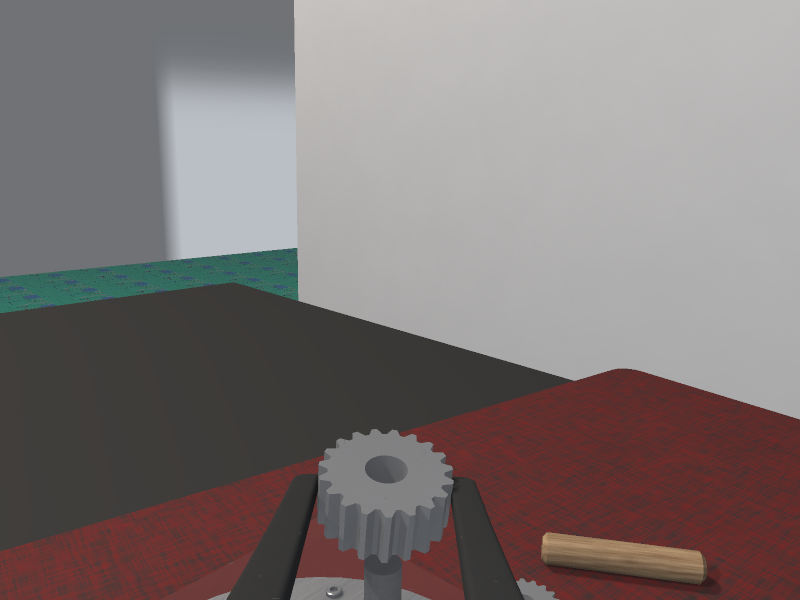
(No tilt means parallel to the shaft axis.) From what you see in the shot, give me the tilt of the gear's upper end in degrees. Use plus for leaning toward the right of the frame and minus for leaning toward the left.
3°

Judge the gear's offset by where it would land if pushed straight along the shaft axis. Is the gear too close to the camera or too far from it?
Too far

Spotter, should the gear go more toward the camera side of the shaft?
Yes

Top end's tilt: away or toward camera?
toward

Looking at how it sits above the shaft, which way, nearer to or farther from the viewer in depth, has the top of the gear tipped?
Toward the viewer
